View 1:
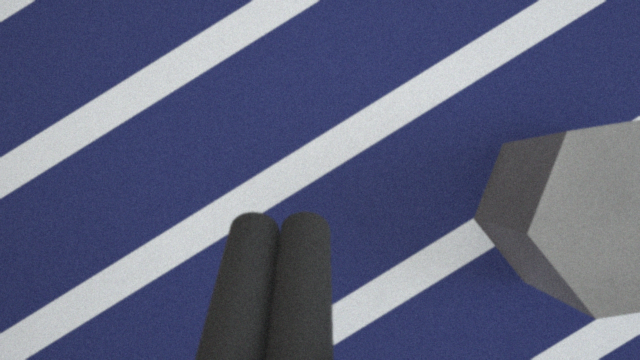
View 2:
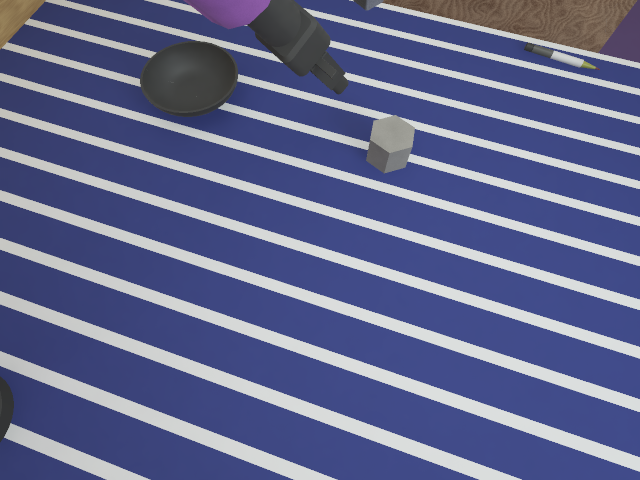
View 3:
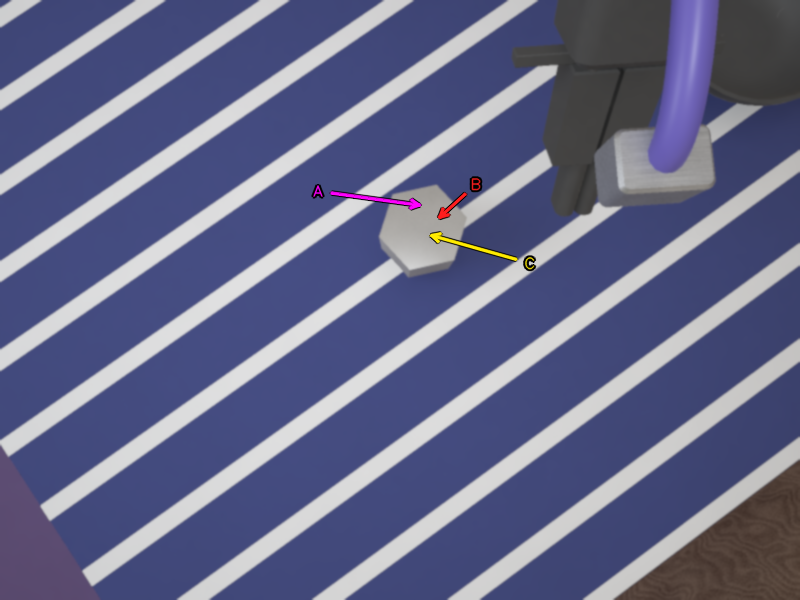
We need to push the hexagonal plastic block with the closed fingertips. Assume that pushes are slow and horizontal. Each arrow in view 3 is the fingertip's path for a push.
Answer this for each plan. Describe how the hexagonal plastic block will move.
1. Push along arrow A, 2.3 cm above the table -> It slides, and turns clockwise by about 35° (seen from above).
